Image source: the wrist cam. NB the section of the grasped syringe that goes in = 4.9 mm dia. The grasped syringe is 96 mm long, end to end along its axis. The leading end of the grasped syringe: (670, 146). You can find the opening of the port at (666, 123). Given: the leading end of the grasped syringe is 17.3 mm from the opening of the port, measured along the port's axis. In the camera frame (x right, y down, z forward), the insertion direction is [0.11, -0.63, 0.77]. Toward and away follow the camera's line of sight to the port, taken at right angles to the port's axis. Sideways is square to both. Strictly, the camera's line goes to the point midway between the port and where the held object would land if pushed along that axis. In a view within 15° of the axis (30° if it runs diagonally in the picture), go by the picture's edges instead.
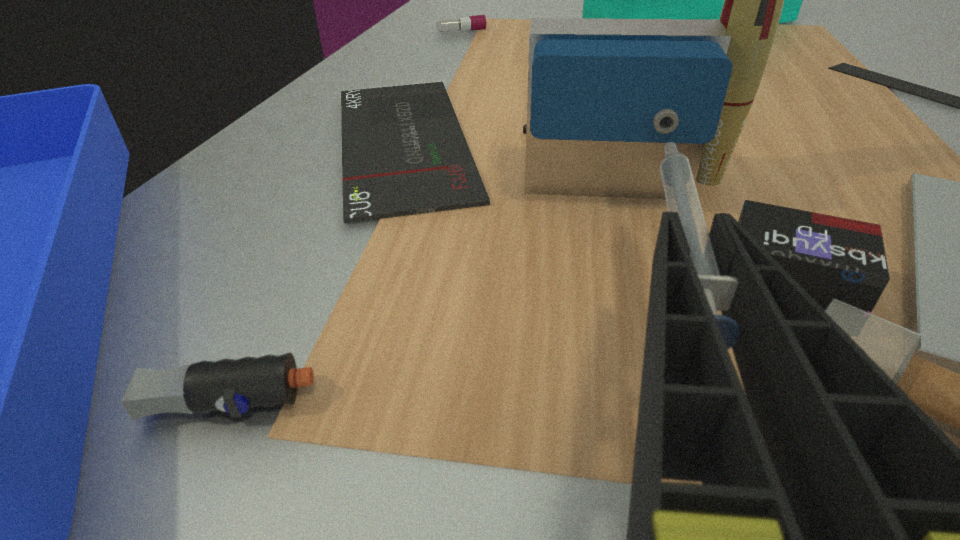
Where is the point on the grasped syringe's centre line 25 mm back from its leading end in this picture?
(678, 182)

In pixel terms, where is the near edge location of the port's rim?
(664, 117)

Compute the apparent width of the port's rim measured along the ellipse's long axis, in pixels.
15 px

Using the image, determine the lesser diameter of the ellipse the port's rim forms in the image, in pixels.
12 px

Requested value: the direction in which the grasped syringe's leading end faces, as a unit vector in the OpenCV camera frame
[0.14, -0.64, 0.75]

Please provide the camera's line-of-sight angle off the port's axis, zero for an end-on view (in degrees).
26°

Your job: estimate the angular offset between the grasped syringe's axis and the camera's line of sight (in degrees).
29°

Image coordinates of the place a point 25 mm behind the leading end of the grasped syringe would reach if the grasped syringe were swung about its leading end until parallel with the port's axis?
(681, 180)

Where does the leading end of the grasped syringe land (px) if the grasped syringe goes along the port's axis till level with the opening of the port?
(663, 126)

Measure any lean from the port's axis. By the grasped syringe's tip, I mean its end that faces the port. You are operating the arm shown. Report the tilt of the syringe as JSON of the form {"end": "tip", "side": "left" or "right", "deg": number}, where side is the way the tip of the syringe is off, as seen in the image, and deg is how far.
{"end": "tip", "side": "right", "deg": 2}

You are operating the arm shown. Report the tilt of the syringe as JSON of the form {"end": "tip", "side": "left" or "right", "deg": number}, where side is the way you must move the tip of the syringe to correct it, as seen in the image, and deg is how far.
{"end": "tip", "side": "left", "deg": 2}

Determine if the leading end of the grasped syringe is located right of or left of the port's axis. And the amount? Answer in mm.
left, 1 mm

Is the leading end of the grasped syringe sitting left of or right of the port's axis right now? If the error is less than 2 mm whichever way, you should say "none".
none

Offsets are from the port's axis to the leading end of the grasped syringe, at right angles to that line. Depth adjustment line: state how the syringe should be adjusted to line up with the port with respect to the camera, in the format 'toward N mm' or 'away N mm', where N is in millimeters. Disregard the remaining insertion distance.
toward 1 mm

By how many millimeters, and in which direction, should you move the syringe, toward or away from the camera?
1 mm toward the camera
